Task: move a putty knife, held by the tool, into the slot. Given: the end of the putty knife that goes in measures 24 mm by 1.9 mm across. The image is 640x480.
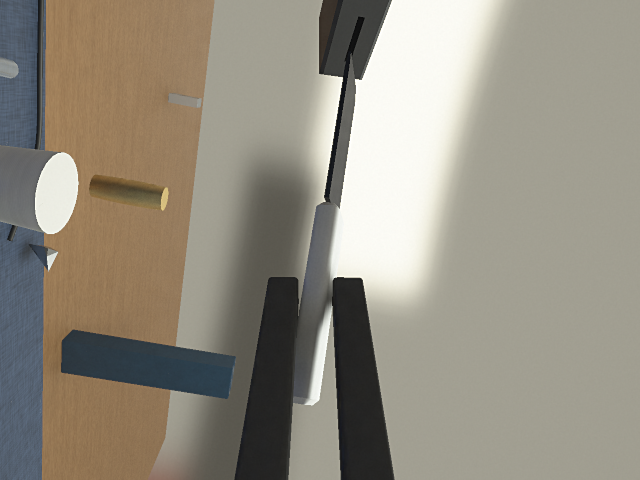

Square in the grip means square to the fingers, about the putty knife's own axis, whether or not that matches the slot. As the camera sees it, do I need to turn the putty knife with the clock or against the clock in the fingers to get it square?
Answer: with
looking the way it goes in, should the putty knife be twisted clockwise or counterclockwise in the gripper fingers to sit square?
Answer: clockwise
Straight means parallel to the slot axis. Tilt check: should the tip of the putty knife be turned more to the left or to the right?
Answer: left
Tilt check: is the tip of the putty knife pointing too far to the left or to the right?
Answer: right
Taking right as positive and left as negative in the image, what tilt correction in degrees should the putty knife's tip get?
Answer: -8.9°
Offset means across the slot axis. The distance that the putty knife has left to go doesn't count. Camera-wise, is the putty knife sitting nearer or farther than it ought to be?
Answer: nearer
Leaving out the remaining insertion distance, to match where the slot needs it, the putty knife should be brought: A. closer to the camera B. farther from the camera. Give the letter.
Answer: B
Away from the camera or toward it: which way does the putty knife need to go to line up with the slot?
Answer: away
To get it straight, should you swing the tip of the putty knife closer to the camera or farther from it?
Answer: farther
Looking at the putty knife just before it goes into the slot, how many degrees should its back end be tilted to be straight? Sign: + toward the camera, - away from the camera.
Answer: +5.0°
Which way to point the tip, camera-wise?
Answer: Away from the camera.
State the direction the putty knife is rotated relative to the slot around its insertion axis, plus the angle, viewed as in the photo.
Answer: counterclockwise, 19.9°
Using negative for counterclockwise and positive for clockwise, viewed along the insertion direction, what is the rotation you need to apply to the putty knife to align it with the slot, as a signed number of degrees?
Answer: +19.9°
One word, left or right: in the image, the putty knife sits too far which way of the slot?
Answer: left
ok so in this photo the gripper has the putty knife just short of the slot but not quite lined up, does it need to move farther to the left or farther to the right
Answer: farther to the right
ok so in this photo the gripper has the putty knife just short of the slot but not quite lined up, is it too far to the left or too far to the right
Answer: too far to the left
